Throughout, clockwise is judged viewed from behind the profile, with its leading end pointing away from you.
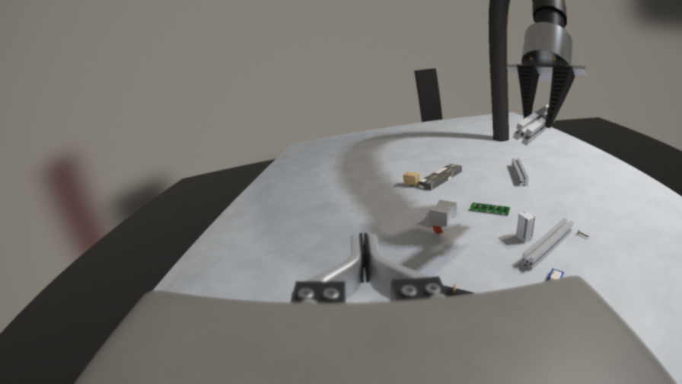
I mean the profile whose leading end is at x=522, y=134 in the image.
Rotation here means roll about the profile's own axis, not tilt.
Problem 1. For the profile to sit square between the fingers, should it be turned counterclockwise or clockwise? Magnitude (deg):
Clockwise, 23°
